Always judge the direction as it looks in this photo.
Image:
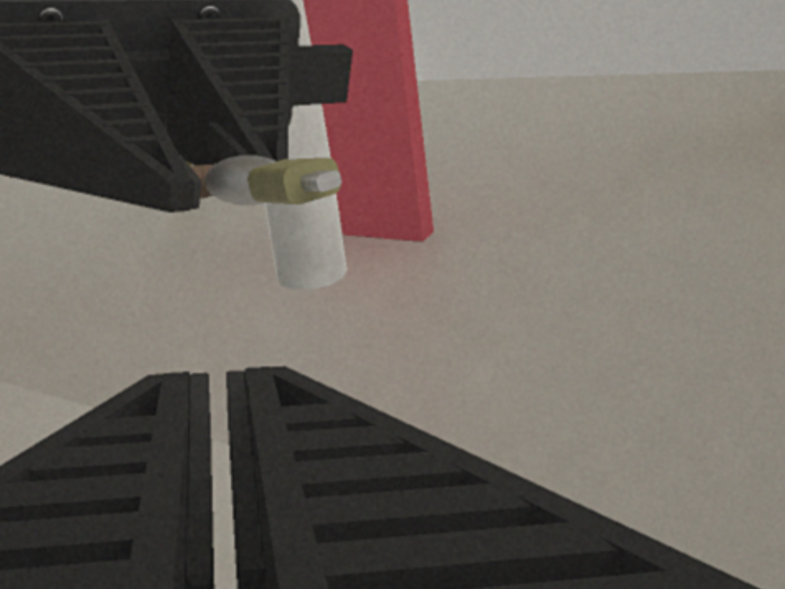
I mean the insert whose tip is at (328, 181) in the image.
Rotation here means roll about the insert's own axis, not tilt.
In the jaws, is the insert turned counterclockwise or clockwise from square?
Counterclockwise
